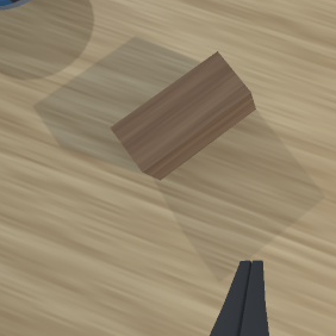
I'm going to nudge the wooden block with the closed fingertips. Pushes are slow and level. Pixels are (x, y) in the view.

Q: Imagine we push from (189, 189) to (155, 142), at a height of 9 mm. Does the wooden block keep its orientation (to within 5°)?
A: No.
